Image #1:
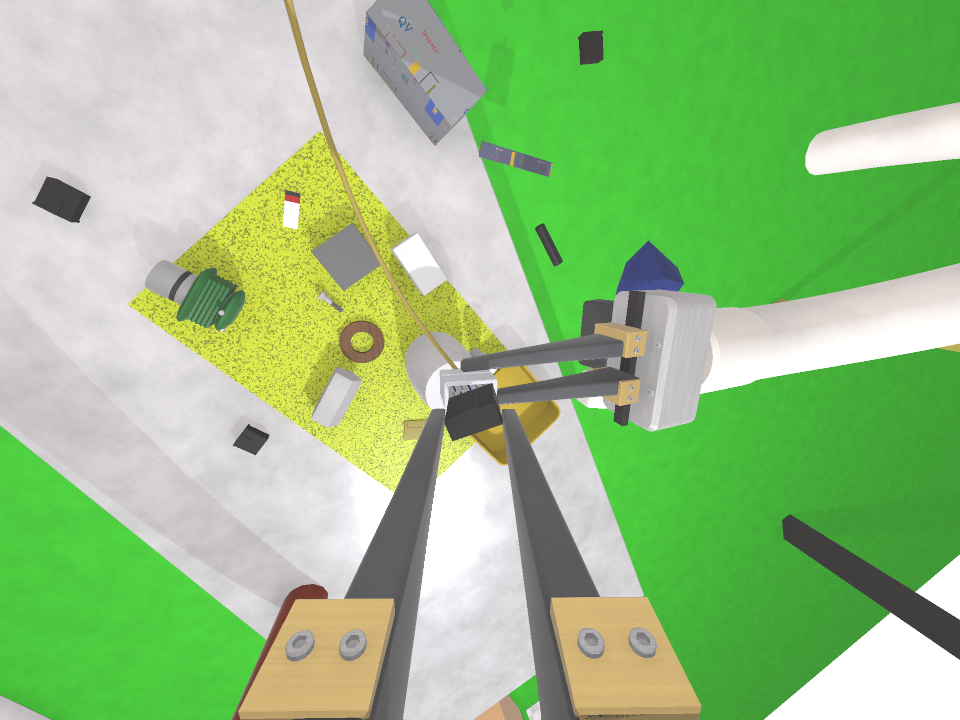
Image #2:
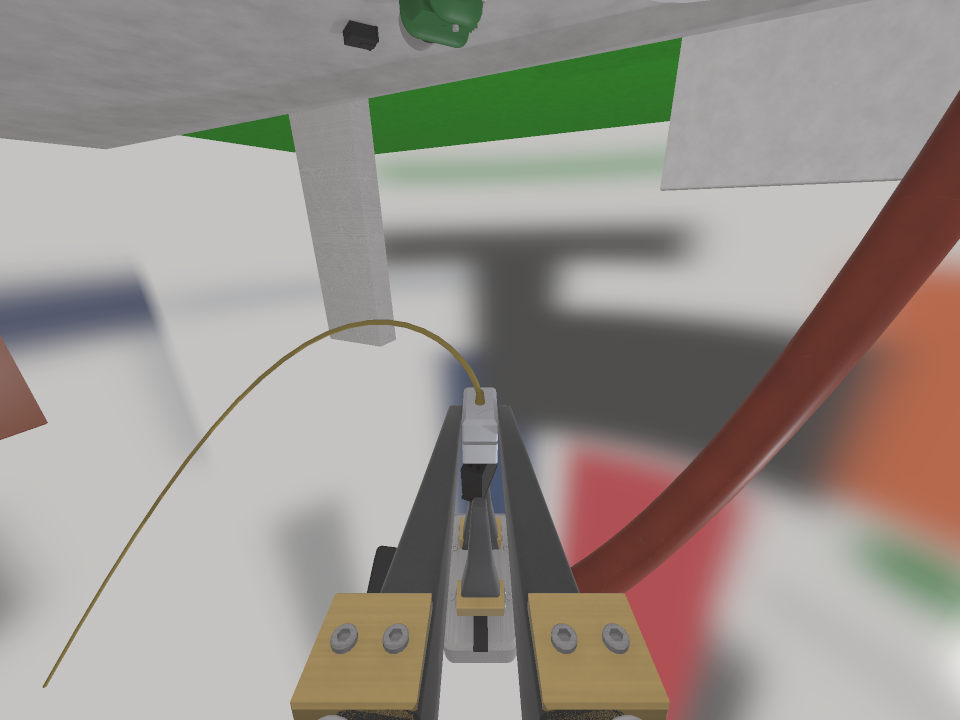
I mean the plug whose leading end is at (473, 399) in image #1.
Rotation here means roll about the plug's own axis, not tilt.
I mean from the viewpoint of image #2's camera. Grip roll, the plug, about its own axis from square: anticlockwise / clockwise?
Clockwise
